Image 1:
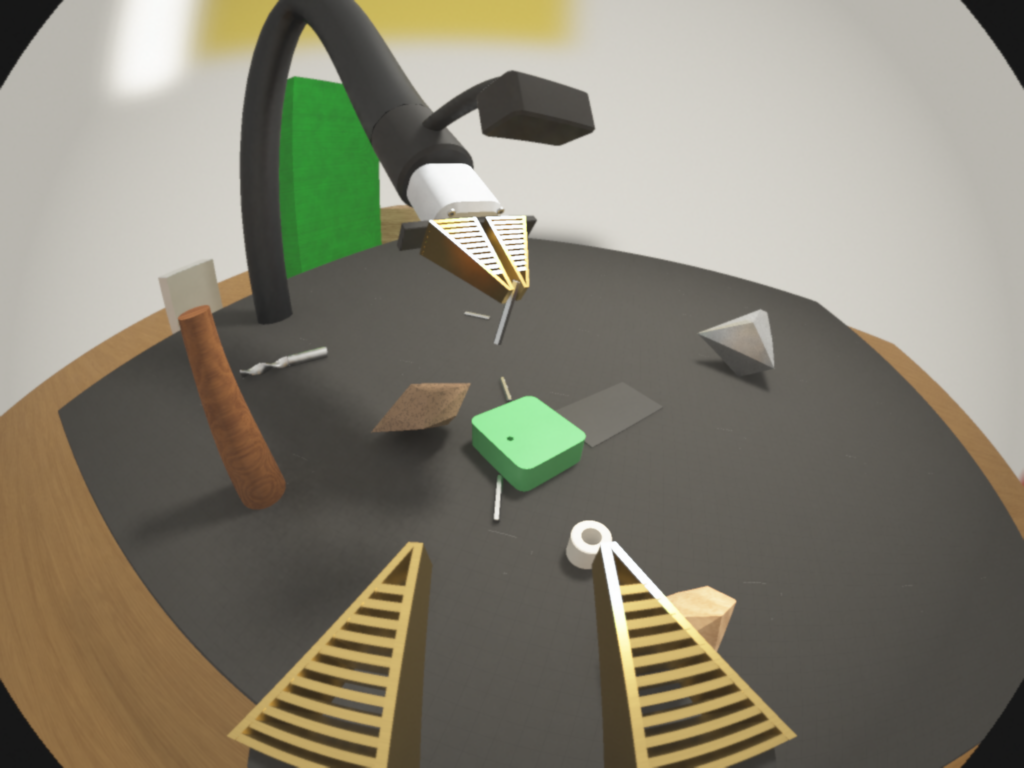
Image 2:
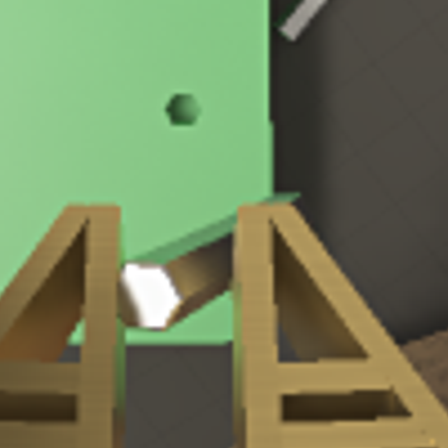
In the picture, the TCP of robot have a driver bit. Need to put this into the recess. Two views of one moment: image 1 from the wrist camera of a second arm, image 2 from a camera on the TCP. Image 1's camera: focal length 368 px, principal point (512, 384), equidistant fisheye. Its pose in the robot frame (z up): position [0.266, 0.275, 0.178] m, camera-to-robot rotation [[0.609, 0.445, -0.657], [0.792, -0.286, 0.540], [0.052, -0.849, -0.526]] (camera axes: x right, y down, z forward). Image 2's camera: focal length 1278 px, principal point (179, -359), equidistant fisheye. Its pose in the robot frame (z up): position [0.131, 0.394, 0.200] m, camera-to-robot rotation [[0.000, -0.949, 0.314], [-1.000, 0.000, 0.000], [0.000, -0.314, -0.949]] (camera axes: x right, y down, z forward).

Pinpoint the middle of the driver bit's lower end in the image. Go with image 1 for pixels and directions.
(497, 343)
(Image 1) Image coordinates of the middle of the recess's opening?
(510, 438)
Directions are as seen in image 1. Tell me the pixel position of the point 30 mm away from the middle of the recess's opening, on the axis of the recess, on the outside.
(512, 401)
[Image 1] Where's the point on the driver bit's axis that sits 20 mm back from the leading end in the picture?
(507, 310)
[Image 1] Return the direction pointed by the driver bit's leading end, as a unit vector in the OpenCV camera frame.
[-0.29, 0.90, 0.33]
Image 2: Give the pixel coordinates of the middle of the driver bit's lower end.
(288, 218)
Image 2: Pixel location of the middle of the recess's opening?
(183, 110)
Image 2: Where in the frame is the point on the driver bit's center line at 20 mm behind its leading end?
(223, 254)
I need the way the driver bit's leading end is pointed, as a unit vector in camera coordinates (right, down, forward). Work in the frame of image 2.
[0.31, 0.30, 0.90]
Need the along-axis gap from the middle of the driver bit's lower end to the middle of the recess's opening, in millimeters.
69
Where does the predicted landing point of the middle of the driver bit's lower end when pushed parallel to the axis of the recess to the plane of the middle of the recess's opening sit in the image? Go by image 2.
(246, 154)
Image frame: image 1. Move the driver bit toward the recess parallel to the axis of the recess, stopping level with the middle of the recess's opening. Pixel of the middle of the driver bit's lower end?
(493, 438)
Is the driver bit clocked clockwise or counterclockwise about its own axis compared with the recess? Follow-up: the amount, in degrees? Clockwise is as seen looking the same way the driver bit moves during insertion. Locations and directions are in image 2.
Unclear from this view: somewhere between 15° clockwise and 16° counterclockwise. A closer look or another angle would help.
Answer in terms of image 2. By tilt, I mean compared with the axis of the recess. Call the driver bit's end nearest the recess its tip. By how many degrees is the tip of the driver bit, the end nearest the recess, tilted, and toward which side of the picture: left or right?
18° to the right
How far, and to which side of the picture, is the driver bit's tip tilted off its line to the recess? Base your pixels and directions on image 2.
18° to the right
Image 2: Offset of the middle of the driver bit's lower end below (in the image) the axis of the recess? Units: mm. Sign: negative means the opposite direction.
6
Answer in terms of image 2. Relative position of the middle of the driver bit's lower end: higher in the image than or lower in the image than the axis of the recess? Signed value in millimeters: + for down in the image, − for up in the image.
6
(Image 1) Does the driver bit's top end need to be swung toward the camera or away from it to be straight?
The top end needs to be swung toward the camera.
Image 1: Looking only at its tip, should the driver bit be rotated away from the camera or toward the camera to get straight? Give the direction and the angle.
Away from the camera, 11°
